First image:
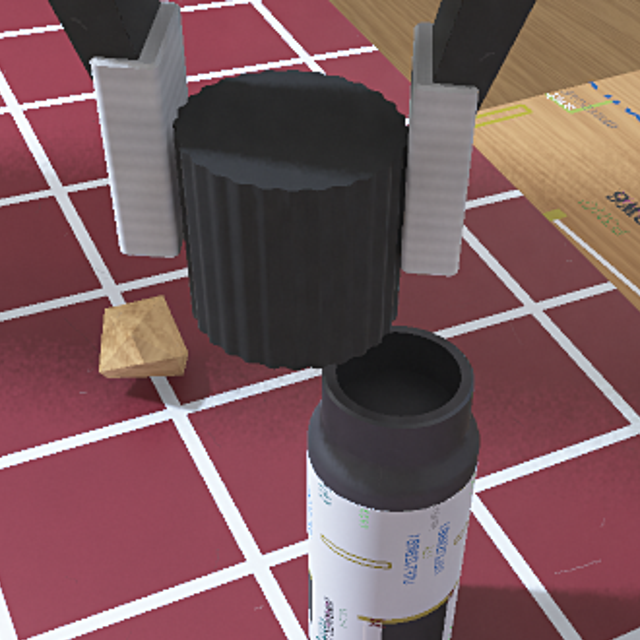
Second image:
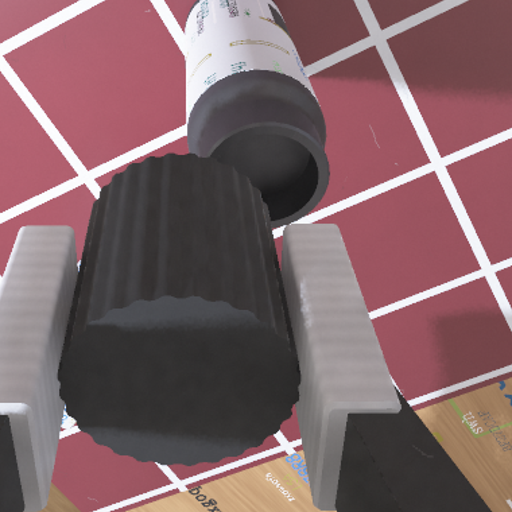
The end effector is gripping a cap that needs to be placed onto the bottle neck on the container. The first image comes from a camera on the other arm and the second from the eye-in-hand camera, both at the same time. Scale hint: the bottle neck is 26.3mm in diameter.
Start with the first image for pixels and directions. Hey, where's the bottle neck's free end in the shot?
(398, 372)

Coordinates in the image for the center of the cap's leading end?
(296, 302)

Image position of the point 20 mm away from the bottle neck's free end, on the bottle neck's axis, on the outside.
(405, 278)

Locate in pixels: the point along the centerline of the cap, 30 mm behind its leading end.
(292, 132)

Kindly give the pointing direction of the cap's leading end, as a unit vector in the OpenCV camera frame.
[-0.09, 0.68, 0.72]

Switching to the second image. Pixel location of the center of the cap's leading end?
(179, 228)

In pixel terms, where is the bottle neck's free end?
(265, 179)

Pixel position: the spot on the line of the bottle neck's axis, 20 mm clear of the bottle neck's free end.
(280, 250)

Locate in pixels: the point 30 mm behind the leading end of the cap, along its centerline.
(179, 380)

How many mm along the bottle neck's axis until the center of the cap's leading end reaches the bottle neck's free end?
14.1 mm

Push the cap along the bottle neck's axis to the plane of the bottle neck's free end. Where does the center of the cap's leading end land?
(179, 181)

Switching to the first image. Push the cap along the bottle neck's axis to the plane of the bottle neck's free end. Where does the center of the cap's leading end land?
(297, 367)

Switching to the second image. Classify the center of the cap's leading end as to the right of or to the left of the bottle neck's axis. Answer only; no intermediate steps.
left

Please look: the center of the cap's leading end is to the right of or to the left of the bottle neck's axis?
left
